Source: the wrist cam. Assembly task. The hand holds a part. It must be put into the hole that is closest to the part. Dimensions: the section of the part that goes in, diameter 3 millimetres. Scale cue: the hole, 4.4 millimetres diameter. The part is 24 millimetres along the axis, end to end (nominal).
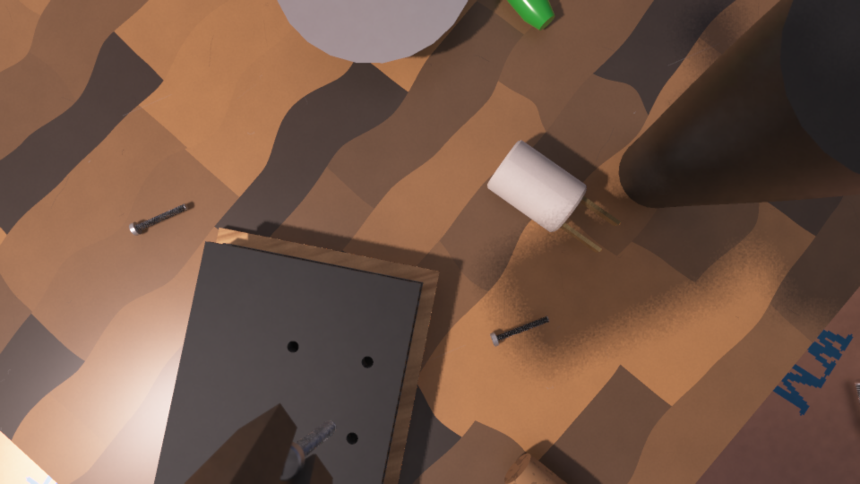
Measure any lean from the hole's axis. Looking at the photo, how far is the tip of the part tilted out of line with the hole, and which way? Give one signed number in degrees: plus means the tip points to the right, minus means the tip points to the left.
5°
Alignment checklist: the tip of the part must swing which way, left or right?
left
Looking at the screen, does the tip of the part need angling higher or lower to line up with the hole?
Higher
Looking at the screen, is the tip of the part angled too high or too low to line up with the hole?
Too low
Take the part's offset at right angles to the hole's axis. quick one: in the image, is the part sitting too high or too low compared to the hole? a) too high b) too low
a
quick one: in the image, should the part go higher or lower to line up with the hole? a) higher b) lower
b
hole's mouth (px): (367, 362)
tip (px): (329, 427)
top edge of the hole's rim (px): (367, 356)
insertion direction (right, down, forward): [0.03, 0.04, 1.00]
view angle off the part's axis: 21°
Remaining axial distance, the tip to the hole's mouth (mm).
Hard to tell when looking along the axis: about 82 to 104 mm. A side view would settle it.
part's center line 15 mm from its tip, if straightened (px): (310, 453)
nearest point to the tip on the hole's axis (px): (300, 441)
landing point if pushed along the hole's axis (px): (383, 354)
